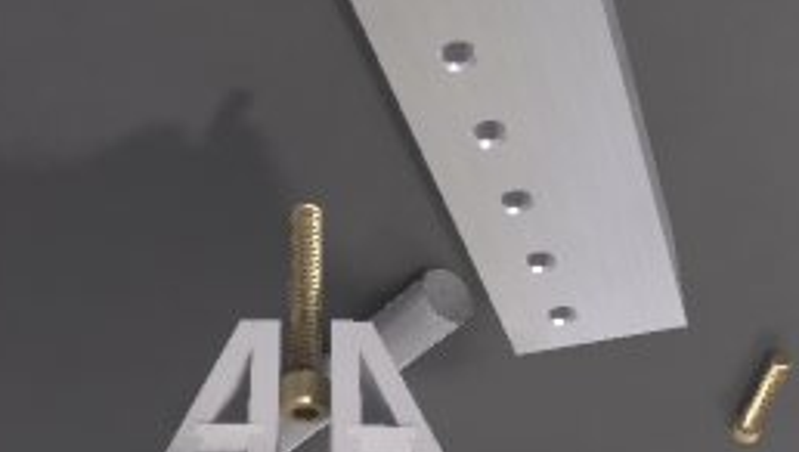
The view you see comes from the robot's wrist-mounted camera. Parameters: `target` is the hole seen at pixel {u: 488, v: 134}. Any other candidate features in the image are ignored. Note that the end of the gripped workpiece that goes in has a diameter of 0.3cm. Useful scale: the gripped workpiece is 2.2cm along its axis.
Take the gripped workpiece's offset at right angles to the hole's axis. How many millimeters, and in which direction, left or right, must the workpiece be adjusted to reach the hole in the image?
18.3 mm, right

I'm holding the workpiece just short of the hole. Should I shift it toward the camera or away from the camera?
I should shift it away from the camera.
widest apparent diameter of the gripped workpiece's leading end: 31 px
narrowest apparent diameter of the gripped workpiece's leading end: 19 px
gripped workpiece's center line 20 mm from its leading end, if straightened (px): [305, 393]
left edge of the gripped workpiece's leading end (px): [291, 212]
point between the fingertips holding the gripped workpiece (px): [305, 351]
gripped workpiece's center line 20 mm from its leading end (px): [305, 393]
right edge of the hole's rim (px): [504, 133]
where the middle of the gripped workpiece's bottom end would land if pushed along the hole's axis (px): [308, 95]
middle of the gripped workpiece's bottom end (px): [306, 211]
